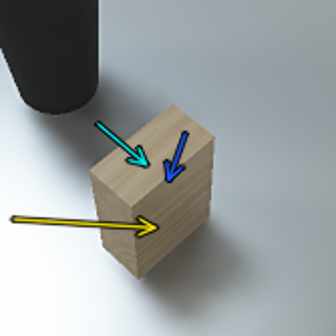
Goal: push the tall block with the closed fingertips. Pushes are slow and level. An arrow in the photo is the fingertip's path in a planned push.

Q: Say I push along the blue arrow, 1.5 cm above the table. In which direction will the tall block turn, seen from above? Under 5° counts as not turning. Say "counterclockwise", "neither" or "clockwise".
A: neither
